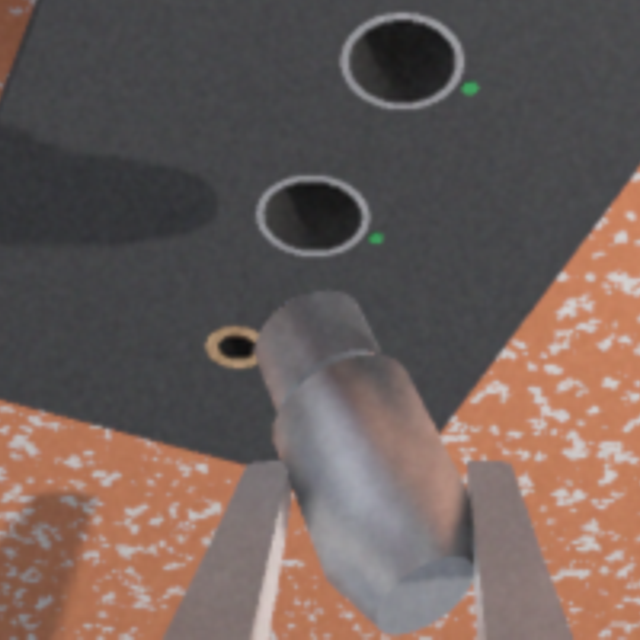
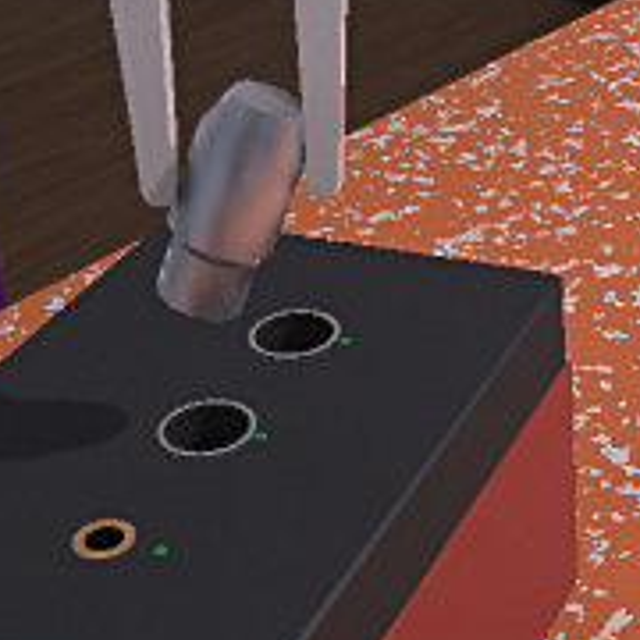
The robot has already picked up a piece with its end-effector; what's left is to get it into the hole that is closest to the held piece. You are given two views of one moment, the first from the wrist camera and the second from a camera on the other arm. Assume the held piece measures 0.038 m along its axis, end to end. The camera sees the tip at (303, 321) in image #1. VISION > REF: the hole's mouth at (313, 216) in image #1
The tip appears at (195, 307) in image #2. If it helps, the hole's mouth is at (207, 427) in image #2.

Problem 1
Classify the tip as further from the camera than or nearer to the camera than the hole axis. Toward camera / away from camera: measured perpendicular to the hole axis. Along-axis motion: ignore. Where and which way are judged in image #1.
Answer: Nearer
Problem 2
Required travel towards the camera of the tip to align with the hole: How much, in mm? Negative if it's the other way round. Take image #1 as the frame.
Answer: -3.4
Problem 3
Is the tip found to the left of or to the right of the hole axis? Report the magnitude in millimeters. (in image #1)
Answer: 0.1 mm right
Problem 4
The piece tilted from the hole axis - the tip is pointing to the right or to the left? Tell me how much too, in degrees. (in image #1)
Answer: 24° left
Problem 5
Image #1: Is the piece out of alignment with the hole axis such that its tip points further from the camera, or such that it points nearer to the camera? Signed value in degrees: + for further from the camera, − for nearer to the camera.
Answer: +4
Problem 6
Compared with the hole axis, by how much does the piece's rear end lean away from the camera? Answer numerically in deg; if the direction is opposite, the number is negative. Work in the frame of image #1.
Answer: -4
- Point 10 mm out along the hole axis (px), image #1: (307, 271)
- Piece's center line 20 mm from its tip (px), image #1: (361, 451)
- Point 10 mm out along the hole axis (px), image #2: (199, 376)
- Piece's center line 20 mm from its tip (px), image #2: (232, 199)
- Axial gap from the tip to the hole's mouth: 20.8 mm
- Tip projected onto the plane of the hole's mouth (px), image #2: (211, 416)
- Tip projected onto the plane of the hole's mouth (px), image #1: (315, 199)
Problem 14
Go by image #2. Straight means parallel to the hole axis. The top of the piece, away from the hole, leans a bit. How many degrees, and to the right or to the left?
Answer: 24° to the right
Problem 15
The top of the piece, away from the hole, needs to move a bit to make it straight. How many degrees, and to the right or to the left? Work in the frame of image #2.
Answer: 24° to the left
